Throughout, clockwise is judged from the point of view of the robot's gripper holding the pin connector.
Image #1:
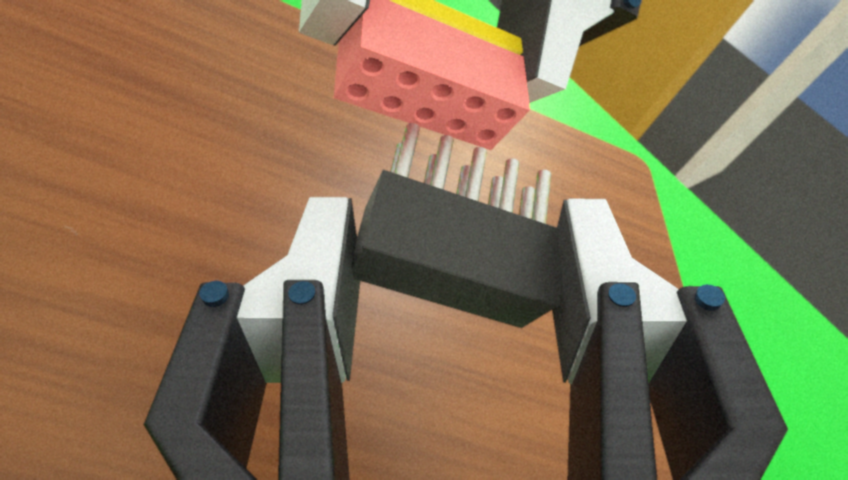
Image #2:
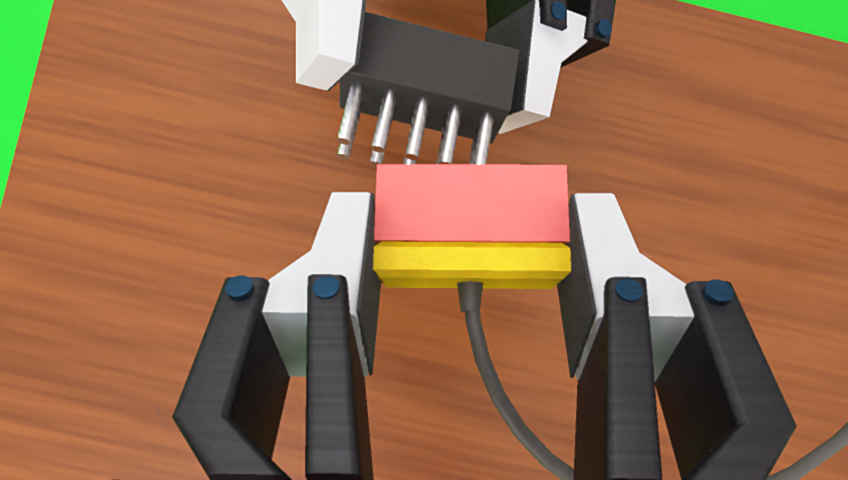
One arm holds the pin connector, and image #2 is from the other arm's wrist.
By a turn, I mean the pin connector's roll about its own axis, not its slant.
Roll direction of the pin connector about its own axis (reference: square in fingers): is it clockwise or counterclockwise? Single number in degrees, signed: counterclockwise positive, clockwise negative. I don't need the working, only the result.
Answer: -18
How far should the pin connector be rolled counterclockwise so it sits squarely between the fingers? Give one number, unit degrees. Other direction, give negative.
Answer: +18
